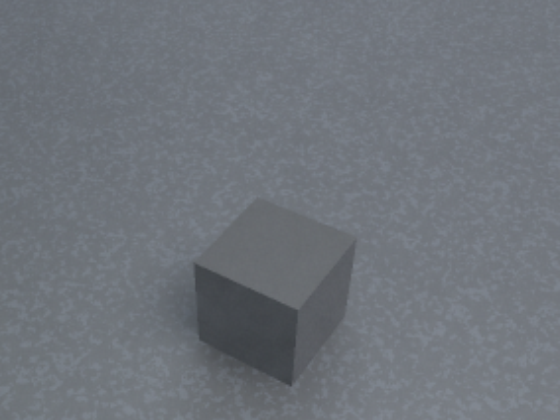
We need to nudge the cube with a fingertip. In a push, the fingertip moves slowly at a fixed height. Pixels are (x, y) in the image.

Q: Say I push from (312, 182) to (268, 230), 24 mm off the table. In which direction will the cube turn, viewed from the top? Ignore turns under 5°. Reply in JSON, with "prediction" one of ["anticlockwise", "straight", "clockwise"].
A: {"prediction": "anticlockwise"}
